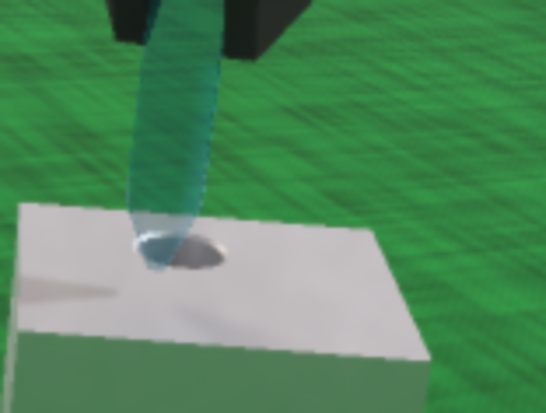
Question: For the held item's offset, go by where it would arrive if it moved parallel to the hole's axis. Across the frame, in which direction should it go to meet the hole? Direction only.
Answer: right
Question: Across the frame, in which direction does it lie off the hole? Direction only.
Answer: left
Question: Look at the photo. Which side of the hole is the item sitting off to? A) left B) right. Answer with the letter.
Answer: A
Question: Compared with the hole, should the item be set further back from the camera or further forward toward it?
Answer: Further back
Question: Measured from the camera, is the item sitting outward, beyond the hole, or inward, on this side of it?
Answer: Inward
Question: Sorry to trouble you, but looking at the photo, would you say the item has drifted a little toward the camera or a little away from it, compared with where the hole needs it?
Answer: toward
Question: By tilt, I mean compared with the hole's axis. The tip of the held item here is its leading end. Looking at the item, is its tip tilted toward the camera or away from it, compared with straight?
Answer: toward
